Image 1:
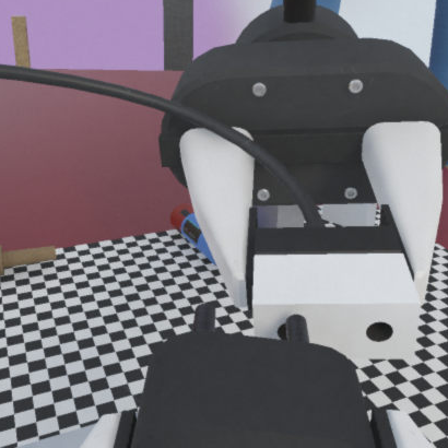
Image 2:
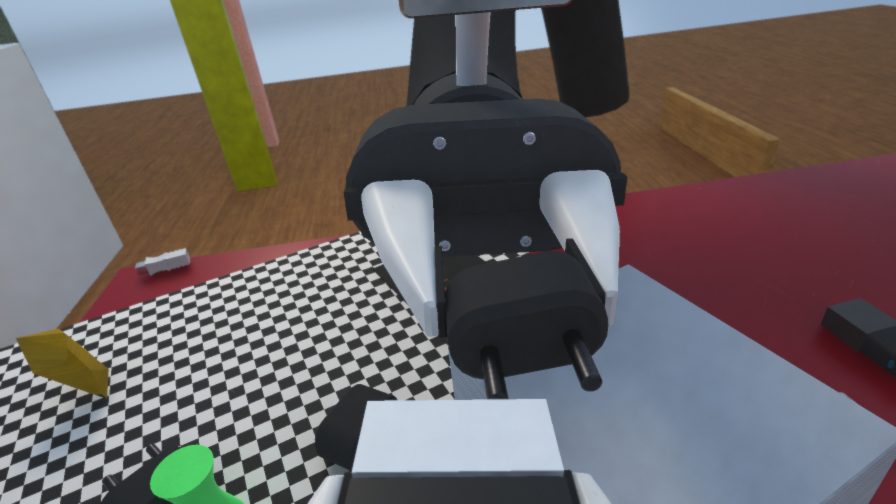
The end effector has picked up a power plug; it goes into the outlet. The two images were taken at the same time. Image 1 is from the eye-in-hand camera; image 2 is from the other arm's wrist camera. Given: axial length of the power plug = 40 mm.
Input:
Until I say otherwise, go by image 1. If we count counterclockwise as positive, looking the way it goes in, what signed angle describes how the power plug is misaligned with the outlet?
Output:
-11°
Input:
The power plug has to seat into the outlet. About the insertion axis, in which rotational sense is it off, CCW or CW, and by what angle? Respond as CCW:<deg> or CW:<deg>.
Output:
CW:11
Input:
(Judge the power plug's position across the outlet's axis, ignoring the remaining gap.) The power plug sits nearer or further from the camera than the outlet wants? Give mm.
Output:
Nearer, 7.6 mm.
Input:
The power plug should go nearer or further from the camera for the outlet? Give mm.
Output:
Further, 7.6 mm.
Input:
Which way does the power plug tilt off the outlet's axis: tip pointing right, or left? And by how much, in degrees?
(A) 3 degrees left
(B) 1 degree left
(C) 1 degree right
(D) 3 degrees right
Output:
A
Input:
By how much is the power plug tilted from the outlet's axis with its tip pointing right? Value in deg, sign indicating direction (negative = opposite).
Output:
-3
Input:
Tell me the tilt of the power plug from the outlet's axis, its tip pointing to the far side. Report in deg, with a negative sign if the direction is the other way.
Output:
3
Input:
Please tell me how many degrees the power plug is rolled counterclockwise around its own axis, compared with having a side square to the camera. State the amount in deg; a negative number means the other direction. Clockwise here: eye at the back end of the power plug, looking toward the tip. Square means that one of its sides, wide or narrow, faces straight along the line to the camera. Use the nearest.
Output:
-10
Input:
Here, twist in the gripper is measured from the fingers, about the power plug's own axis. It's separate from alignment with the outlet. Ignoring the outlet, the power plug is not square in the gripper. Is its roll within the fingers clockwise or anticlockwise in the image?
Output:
Clockwise
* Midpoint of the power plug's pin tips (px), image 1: (250, 315)
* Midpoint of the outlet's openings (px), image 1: (334, 332)
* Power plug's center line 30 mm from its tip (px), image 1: (253, 438)
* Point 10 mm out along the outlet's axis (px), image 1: (339, 368)
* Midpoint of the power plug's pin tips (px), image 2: (545, 394)
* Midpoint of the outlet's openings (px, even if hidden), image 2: (457, 431)
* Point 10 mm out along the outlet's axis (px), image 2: (456, 397)
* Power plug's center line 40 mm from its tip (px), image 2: (513, 289)
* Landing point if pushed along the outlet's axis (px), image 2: (547, 402)
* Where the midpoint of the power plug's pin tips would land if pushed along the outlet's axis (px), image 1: (251, 307)
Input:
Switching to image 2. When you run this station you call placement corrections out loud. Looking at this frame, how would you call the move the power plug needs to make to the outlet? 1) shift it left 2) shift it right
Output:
1
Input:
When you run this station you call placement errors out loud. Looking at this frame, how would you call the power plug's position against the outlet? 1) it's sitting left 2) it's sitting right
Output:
2
